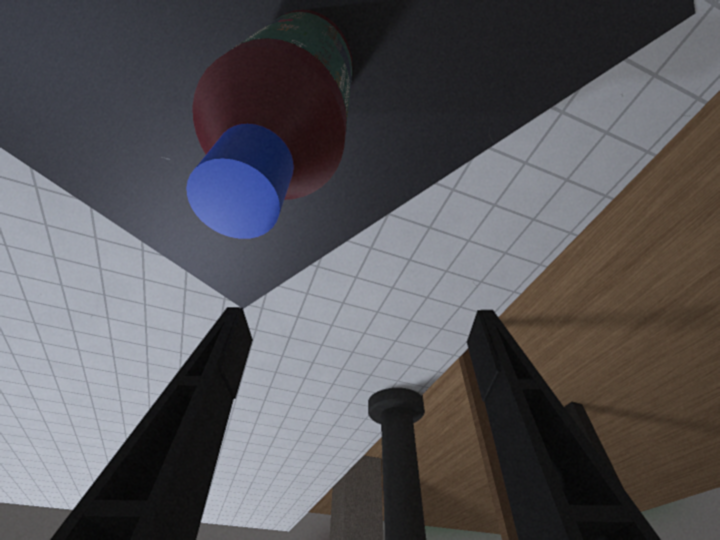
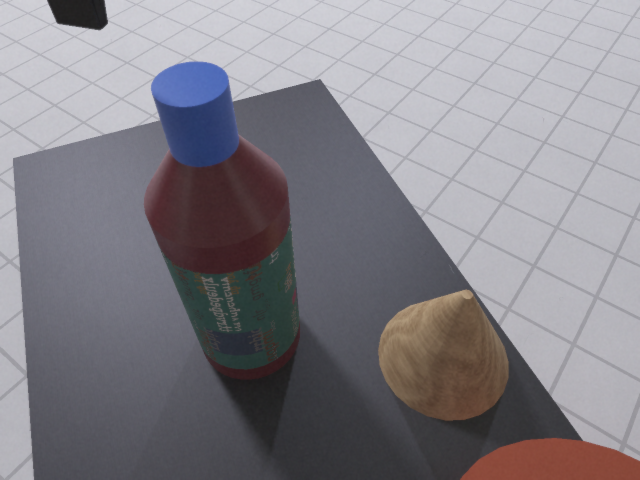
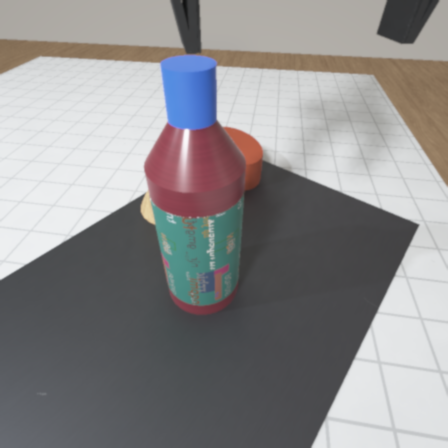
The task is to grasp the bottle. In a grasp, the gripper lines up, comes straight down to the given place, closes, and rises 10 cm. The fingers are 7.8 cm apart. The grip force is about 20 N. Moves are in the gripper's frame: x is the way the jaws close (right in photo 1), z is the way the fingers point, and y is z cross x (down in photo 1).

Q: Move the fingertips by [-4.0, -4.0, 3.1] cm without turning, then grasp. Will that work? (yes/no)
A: yes

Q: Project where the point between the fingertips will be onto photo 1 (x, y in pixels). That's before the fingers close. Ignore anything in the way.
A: [244, 176]

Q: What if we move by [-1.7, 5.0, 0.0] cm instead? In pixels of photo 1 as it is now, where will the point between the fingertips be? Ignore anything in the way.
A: [321, 396]

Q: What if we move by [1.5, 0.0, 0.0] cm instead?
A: [404, 325]

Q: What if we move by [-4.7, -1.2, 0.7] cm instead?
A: [223, 284]

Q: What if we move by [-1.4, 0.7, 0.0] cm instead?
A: [320, 336]

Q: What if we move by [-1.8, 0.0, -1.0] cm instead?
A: [306, 348]

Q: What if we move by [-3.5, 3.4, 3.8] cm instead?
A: [289, 309]

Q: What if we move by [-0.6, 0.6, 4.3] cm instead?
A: [347, 259]

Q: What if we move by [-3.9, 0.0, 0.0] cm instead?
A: [247, 324]
